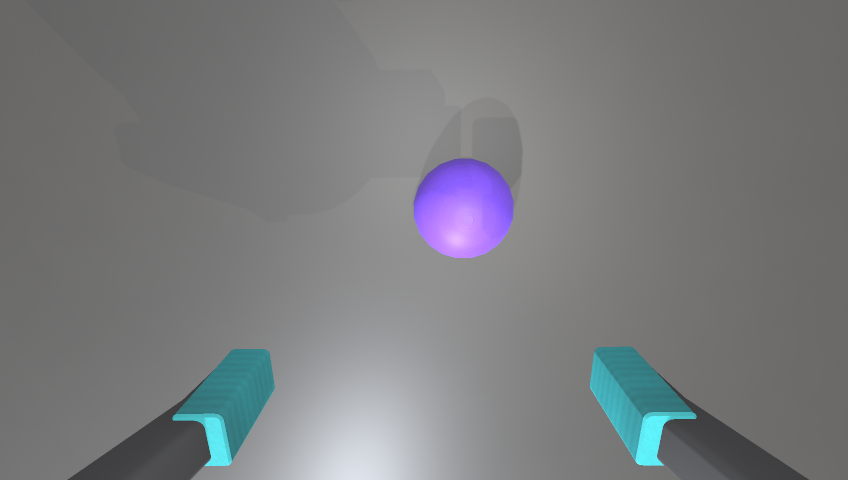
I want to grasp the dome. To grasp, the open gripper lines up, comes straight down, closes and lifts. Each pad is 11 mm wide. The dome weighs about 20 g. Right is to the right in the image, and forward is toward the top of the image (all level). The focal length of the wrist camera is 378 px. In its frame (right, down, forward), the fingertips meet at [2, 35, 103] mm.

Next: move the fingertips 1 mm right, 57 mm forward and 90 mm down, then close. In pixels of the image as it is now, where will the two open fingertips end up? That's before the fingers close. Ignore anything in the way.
[338, 143] and [528, 140]

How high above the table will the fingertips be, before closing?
9 mm

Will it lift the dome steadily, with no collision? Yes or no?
No

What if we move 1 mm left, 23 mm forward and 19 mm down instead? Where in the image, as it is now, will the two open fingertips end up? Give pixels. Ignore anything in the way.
[286, 266] and [572, 263]

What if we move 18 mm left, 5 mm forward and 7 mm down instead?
[219, 339] and [520, 337]
